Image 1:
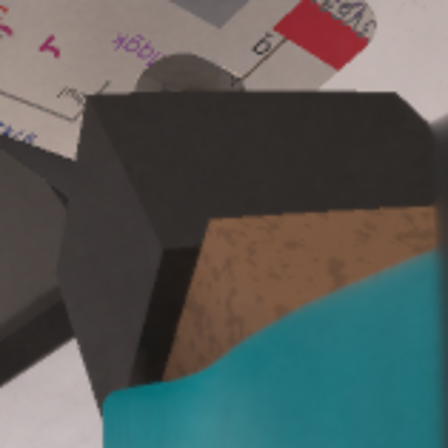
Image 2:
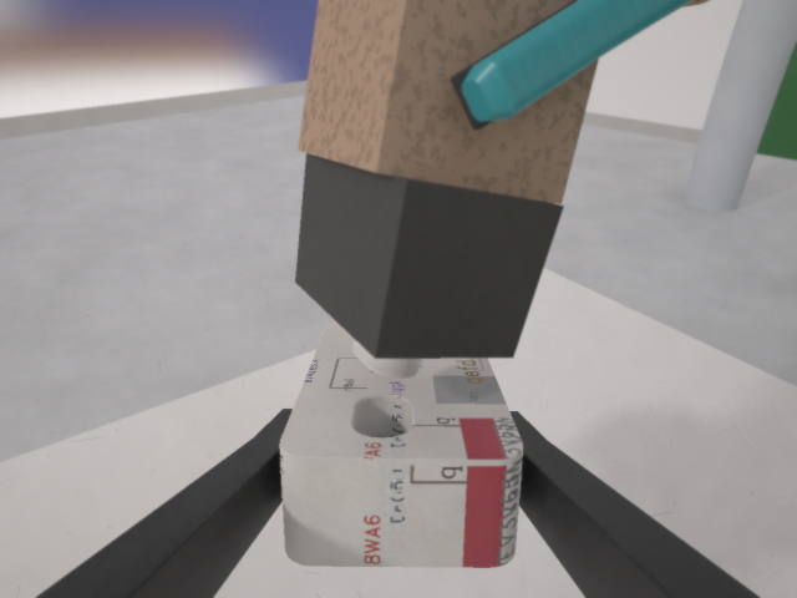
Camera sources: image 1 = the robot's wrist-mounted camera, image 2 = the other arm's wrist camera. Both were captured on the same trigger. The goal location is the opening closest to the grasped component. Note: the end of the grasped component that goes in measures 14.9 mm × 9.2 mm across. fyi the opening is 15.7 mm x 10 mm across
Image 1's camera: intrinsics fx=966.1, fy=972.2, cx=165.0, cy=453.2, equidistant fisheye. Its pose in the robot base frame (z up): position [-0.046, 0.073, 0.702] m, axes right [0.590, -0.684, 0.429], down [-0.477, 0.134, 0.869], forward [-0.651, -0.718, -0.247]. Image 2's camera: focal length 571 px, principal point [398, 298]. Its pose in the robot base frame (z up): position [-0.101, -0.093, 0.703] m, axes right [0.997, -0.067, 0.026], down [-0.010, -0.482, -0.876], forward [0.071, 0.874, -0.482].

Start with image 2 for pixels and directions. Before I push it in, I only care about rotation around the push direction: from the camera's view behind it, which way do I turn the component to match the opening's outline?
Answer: Clockwise
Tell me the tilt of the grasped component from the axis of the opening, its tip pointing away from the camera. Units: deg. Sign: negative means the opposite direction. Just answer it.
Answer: -1
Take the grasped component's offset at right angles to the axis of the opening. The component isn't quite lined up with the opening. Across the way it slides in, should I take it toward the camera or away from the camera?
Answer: toward
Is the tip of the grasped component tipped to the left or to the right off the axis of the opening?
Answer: left
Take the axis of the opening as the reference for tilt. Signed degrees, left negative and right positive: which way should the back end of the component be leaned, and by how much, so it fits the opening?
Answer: -10°
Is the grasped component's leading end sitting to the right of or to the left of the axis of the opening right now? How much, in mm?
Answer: right, 0.2 mm
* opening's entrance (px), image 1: [192, 94]
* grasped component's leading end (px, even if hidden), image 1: [199, 137]
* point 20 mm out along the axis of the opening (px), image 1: [241, 216]
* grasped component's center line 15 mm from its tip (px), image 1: [252, 218]
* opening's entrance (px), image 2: [383, 414]
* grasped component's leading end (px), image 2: [384, 361]
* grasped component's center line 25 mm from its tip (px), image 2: [412, 218]
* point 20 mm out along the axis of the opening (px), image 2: [383, 302]
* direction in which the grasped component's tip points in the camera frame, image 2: [-0.18, 0.95, 0.24]
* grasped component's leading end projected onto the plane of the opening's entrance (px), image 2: [384, 407]
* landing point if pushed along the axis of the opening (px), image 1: [179, 86]
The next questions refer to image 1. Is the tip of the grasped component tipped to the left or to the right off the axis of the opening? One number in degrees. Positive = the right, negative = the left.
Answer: -8
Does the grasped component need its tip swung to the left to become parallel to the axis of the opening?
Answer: no
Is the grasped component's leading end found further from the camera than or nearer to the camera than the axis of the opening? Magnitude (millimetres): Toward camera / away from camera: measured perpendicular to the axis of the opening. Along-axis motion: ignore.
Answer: nearer, 2.2 mm
